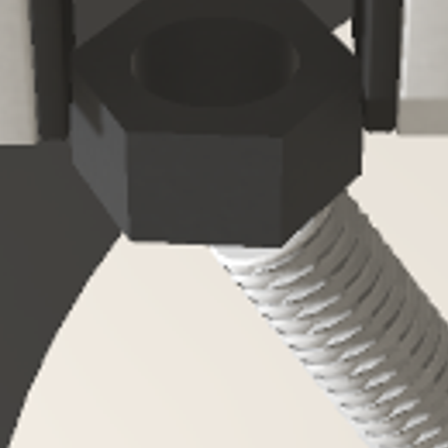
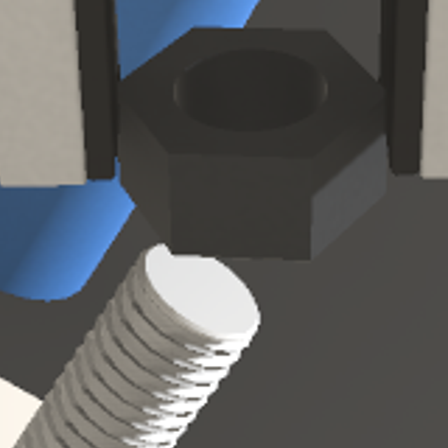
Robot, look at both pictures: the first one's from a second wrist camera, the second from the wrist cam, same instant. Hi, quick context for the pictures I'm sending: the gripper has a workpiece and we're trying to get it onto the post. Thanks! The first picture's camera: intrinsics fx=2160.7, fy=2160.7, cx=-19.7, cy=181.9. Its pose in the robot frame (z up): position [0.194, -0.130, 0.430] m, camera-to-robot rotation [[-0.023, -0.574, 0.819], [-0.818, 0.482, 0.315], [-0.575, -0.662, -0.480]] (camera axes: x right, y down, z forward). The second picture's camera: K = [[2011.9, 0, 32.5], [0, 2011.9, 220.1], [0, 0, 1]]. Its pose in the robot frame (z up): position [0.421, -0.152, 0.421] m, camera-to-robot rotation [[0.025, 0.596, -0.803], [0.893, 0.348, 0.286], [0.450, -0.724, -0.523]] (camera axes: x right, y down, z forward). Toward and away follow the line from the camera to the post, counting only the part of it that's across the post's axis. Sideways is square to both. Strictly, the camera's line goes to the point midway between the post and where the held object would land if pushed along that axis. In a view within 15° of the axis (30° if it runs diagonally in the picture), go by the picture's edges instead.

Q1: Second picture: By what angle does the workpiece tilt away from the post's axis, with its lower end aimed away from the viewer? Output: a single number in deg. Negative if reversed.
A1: 14
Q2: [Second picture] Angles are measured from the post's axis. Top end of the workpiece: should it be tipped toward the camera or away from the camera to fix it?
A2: away
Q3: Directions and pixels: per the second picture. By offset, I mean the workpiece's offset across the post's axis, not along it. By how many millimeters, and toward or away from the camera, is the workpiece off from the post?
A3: 3 mm away from the camera.
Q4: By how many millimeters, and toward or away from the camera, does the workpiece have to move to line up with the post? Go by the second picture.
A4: 3 mm toward the camera.
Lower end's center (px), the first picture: (215, 172)
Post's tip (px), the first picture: (268, 208)
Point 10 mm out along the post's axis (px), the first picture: (189, 106)
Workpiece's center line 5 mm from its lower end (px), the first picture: (214, 107)
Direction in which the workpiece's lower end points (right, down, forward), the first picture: [0.07, 0.81, 0.58]
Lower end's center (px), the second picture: (251, 192)
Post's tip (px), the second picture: (201, 288)
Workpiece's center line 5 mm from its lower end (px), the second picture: (250, 132)
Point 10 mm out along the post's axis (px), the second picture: (274, 183)
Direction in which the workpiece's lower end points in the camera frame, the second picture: [0.07, 0.81, 0.58]
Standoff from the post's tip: 7 mm
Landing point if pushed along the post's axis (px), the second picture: (202, 261)
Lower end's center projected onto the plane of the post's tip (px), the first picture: (269, 241)
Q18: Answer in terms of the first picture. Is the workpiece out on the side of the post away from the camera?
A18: No
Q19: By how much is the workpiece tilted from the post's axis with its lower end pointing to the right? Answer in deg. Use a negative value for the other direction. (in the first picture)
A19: -30
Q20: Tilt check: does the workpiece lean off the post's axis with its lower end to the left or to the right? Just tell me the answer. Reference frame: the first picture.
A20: Left
